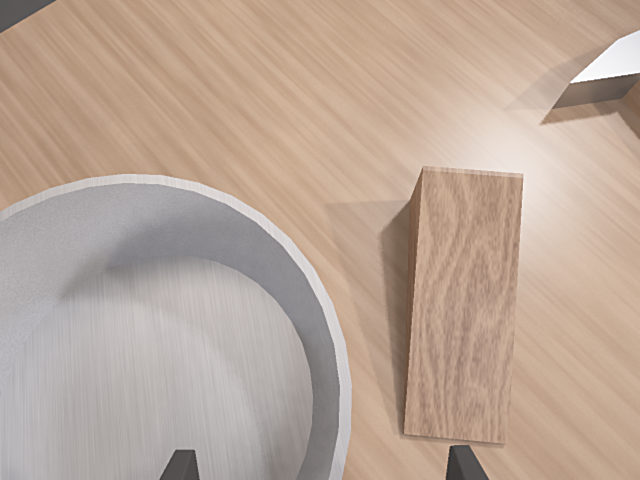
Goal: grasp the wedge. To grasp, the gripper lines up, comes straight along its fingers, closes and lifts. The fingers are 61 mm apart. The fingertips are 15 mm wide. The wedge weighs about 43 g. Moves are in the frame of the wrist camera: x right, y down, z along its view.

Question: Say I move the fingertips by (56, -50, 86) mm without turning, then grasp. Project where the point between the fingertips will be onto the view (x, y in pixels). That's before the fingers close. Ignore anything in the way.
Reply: (456, 253)

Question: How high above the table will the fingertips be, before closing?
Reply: 13 mm

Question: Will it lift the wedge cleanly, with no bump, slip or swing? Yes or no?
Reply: Yes
